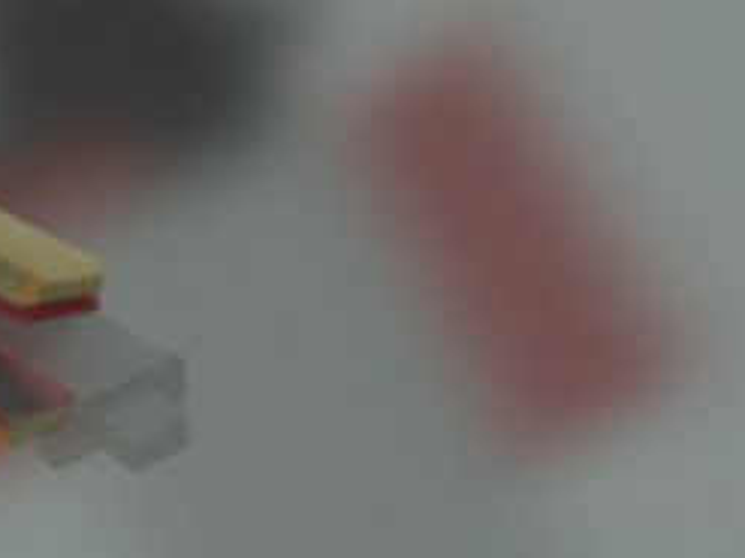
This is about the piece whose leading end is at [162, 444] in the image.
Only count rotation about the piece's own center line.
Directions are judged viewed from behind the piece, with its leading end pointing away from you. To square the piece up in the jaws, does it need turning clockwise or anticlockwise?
Anticlockwise

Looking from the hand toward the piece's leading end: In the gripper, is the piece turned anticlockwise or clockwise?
Clockwise

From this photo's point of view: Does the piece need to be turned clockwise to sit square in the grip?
Yes
